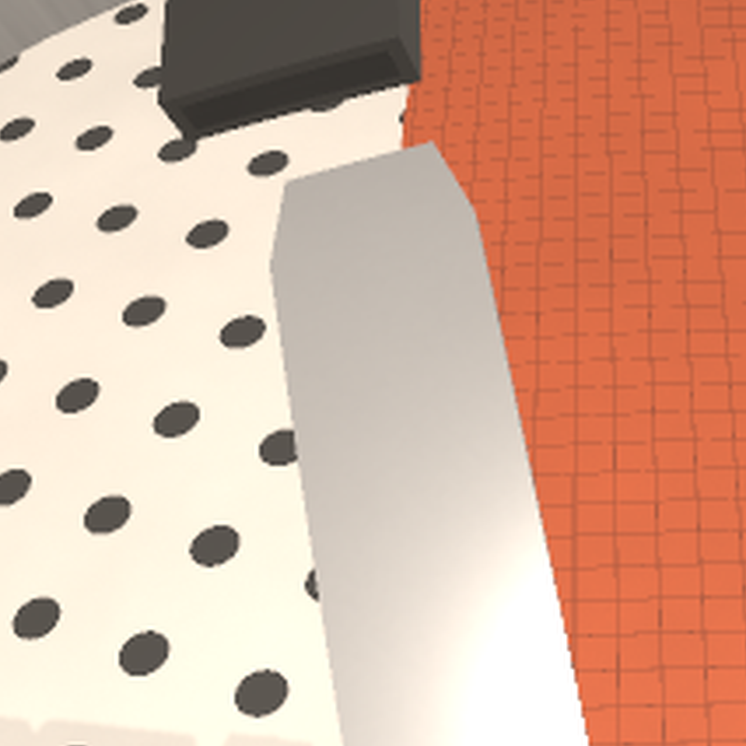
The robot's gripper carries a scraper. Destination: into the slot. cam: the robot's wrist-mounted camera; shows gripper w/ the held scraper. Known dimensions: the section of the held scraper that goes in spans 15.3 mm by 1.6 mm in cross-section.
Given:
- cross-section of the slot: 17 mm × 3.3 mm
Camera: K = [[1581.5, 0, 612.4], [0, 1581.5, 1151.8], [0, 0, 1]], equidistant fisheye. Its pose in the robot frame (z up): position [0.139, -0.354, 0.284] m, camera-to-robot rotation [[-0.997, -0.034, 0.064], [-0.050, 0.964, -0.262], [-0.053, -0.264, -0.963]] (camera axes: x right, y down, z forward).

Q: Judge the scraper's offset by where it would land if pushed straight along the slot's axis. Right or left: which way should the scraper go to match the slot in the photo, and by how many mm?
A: Left, 5 mm

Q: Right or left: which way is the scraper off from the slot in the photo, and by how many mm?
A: Right, 5 mm

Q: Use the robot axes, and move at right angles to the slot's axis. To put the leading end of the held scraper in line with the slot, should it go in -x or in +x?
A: +x

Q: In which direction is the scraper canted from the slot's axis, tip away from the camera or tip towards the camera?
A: away

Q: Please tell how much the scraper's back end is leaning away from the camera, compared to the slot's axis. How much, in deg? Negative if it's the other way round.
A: -3

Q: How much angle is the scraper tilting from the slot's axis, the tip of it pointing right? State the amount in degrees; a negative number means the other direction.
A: -6

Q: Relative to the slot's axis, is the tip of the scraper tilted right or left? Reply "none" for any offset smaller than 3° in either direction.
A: left

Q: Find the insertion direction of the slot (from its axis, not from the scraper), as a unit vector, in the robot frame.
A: [0.11, -0.97, 0.23]

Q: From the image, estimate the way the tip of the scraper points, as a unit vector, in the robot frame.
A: [0.23, -0.95, 0.21]

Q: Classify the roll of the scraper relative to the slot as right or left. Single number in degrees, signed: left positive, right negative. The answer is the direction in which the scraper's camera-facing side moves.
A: -6

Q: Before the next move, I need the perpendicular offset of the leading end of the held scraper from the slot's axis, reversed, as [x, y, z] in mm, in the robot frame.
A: [5.1, 0.9, 1.4]
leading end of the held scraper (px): [359, 163]
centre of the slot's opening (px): [288, 90]
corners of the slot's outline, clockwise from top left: [178, 107], [388, 50], [401, 75], [196, 130]
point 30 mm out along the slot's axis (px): [287, 411]
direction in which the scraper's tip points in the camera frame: [-0.19, -0.98, 0.06]
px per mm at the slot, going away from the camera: 8.0
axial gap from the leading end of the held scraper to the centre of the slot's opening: 8 mm
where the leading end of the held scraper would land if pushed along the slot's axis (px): [358, 90]
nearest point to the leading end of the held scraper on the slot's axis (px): [287, 163]
